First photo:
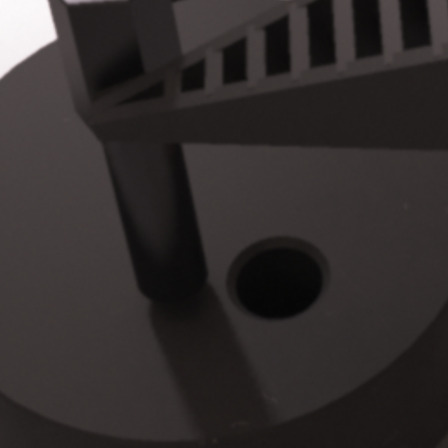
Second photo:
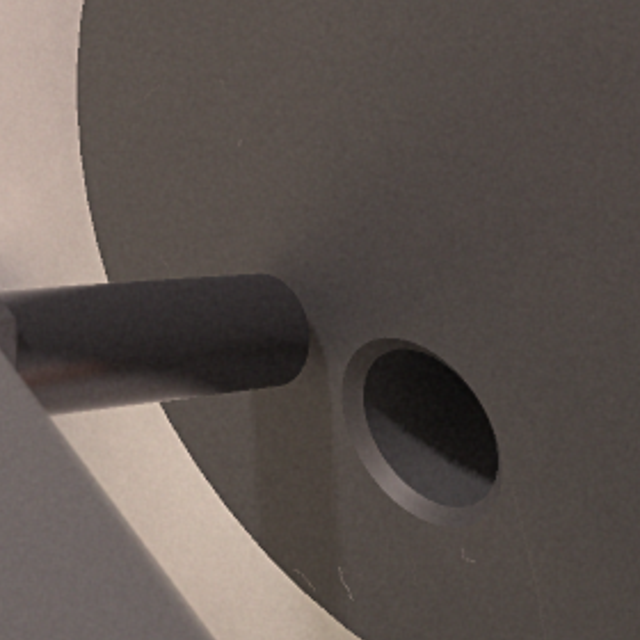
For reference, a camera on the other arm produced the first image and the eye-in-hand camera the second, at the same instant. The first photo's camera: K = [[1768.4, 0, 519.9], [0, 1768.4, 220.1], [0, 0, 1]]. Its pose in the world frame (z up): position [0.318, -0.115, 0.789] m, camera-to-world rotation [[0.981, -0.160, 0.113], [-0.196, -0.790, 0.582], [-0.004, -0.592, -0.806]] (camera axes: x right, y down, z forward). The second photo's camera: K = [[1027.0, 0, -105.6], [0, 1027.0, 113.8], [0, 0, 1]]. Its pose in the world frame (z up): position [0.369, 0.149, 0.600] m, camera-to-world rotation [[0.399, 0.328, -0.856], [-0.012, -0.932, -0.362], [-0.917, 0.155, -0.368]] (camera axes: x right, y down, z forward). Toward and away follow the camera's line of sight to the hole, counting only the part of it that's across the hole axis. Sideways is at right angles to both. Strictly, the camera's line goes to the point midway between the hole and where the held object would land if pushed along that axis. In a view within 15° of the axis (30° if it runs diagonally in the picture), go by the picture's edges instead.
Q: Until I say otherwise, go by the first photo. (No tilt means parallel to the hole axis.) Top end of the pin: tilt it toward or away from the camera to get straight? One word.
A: toward
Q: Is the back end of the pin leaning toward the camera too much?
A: No
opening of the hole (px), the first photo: (278, 278)
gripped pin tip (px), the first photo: (172, 277)
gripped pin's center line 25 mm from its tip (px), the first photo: (149, 176)
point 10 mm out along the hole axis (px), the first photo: (272, 247)
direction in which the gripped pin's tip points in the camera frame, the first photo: [0.03, 0.73, 0.68]
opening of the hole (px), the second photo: (415, 430)
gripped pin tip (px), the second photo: (265, 329)
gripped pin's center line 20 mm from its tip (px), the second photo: (131, 342)
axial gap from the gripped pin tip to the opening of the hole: 3.1 mm
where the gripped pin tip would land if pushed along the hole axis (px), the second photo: (285, 323)
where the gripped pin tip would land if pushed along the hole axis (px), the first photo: (175, 286)
